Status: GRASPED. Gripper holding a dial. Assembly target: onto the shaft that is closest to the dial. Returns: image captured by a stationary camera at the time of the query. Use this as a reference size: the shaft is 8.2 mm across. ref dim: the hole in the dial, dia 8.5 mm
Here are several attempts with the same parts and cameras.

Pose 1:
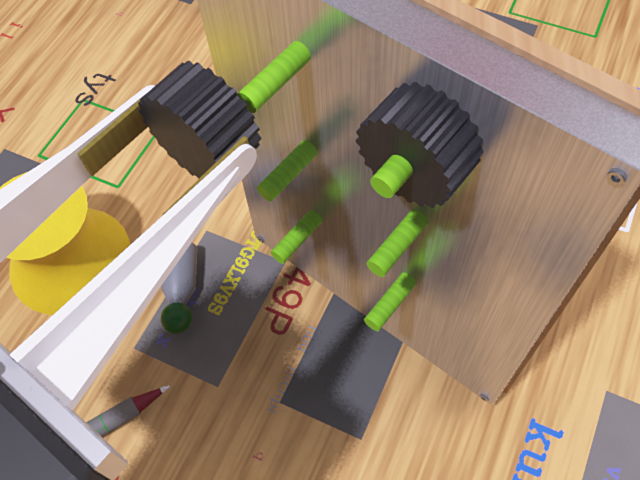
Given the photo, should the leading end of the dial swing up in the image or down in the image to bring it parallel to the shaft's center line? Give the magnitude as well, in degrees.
0.0°
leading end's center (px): (219, 106)
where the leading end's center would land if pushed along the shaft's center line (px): (236, 91)

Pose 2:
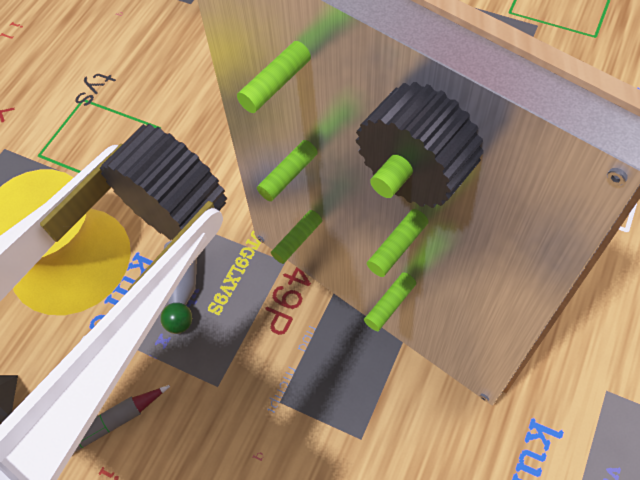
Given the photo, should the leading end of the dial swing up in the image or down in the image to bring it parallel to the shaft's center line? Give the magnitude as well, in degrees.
down, 2.9°
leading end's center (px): (183, 166)
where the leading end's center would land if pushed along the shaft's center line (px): (246, 107)

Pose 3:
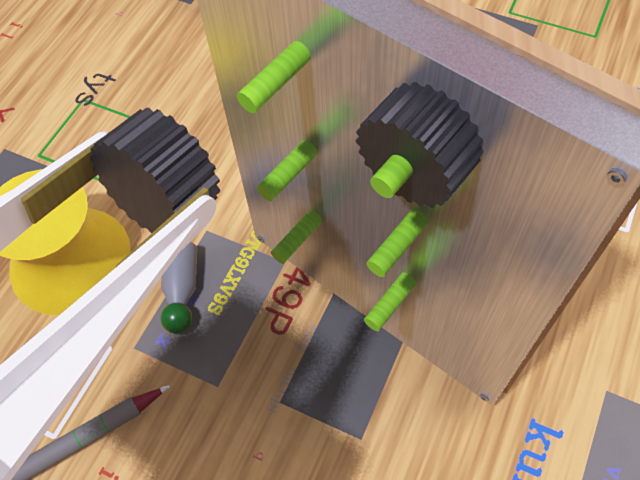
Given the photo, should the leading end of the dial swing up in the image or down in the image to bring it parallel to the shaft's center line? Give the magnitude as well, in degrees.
up, 2.7°
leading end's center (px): (176, 157)
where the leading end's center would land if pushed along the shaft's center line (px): (243, 95)

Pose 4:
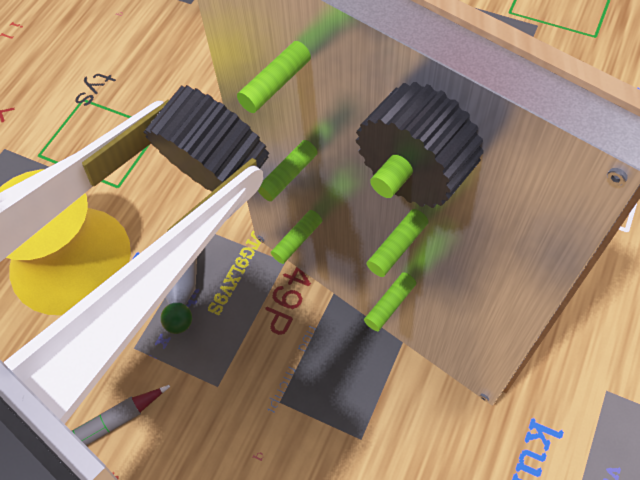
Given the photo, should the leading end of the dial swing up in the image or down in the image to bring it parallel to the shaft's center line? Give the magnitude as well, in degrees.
down, 8.3°
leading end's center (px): (224, 123)
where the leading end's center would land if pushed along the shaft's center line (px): (247, 101)

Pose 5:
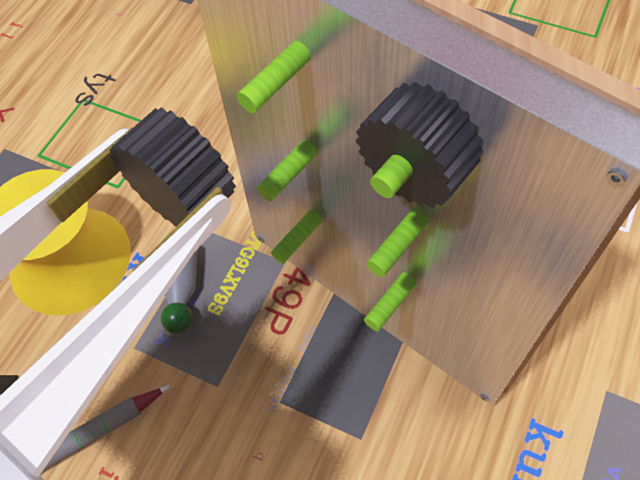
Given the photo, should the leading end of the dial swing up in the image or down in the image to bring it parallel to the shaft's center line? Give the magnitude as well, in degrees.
0.0°
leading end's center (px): (193, 152)
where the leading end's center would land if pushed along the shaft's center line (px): (246, 103)

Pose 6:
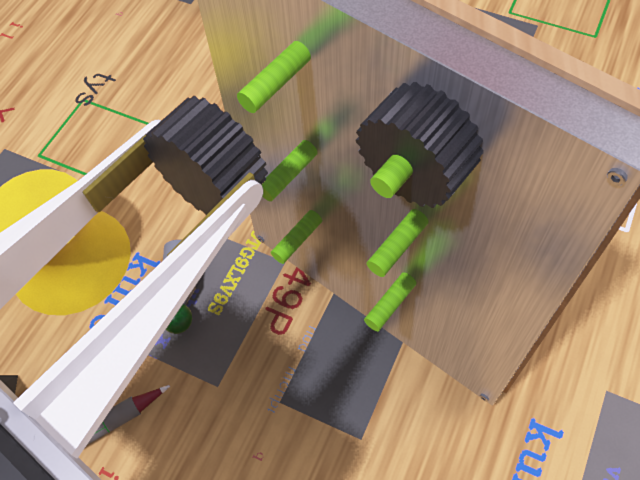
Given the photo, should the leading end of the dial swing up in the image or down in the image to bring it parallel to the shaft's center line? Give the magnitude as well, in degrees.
up, 0.3°
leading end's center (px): (225, 141)
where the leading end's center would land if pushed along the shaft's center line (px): (257, 110)

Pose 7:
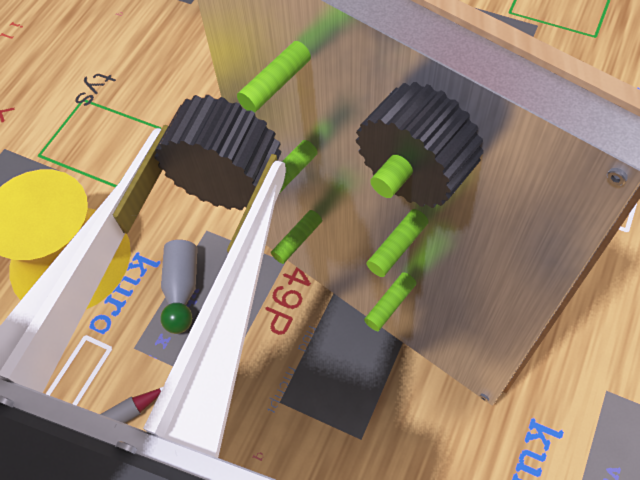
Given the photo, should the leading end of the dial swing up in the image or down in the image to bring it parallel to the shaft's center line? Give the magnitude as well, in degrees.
down, 16.2°
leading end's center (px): (230, 132)
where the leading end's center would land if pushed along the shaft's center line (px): (253, 110)

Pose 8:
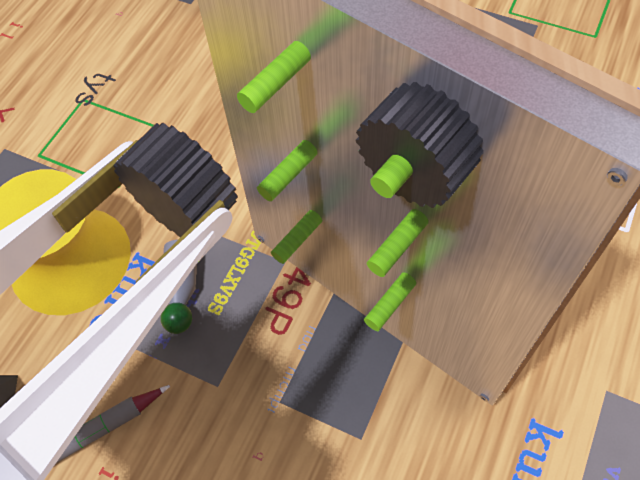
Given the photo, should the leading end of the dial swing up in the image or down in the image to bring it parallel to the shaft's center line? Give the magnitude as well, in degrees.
down, 2.1°
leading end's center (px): (195, 164)
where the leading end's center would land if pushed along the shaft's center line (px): (248, 114)
